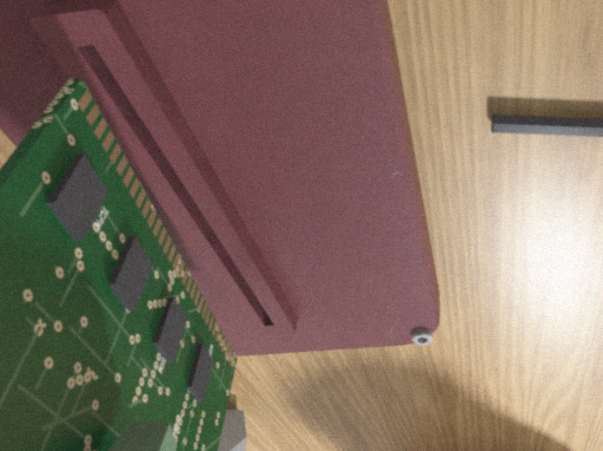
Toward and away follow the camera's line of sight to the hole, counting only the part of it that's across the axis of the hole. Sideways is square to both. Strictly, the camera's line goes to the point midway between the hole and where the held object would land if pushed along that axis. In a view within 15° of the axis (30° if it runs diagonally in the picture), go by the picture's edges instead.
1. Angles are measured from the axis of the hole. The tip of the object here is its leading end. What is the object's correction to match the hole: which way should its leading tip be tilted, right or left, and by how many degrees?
Right, 2.1 degrees
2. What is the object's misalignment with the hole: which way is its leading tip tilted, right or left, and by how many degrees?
Left, 2.1 degrees
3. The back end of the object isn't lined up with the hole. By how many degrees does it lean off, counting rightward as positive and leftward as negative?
+2.1°
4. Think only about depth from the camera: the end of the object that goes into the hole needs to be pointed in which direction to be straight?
Toward the camera
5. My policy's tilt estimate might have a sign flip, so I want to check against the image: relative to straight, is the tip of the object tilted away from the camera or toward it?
The tip is tilted away from the camera.
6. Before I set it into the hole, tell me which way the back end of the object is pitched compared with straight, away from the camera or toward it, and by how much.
Toward the camera by 3.2°
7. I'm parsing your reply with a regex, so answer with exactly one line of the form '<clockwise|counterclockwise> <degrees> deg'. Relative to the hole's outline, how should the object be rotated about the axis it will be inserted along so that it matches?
counterclockwise 7.3 deg
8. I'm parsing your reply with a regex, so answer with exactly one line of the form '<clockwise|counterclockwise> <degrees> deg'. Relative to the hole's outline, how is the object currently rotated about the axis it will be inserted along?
clockwise 7.3 deg
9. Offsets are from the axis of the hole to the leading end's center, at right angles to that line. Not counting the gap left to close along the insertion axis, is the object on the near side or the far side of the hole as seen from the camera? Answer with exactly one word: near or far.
far
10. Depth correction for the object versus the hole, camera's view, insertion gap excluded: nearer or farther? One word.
nearer
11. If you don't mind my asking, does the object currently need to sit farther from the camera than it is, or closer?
closer
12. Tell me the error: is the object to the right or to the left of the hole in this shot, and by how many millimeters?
To the left, 1.8 millimeters
